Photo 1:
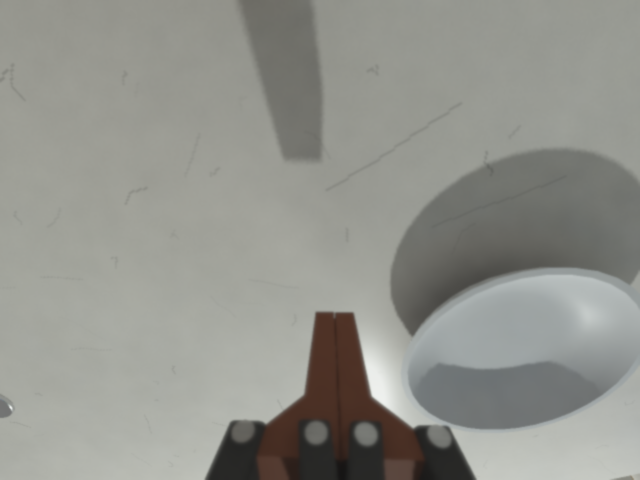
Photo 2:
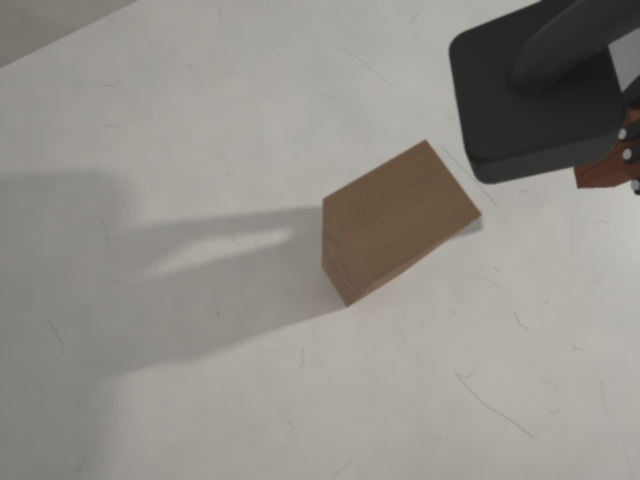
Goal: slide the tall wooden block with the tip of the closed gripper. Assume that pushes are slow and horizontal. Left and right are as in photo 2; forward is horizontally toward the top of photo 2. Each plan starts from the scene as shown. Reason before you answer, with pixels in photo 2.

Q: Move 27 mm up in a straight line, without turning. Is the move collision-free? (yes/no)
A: Path of the gripper's tip: (593, 177) to (632, 155)
Height above the table: 34 mm to 62 mm
Nothing is in the way.
Answer: yes

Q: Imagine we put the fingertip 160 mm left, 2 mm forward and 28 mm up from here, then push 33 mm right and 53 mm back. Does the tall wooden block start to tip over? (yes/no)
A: Center of mass: (374, 249)
Path: (307, 150) to (378, 255)
The push is 62 mm up, and the edge of the base is 15 mm past the center of mass.
Tipping takes table friction over about 0.2, and most tables have more.
Answer: yes

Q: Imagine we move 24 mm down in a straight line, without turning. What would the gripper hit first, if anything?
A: Path of the gripper's tip: (593, 177) to (566, 192)
Height above the table: 34 mm to 11 mm
Nothing is in the way.
Answer: Nothing
